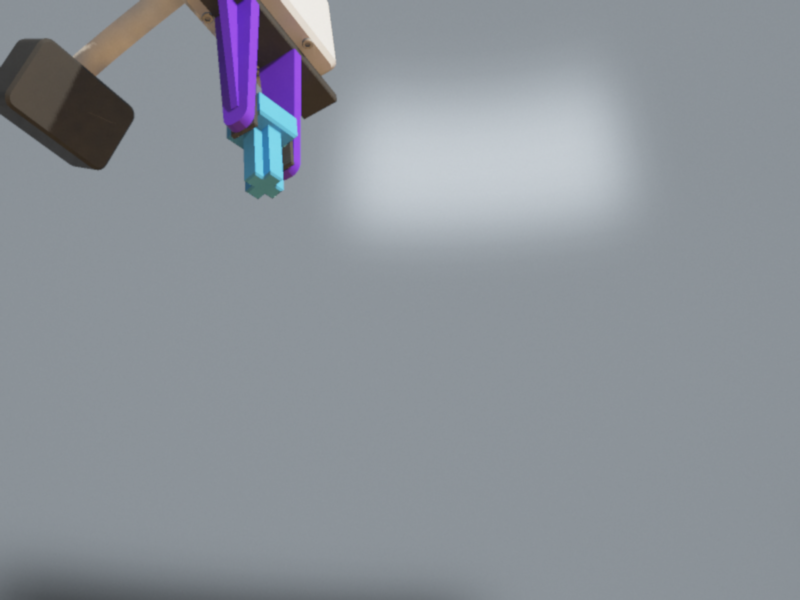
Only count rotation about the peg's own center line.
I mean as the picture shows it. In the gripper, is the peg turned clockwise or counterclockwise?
Counterclockwise
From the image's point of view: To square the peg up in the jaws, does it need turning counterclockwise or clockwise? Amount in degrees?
Clockwise, 12 degrees
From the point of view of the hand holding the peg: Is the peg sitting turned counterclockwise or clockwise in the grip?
Clockwise
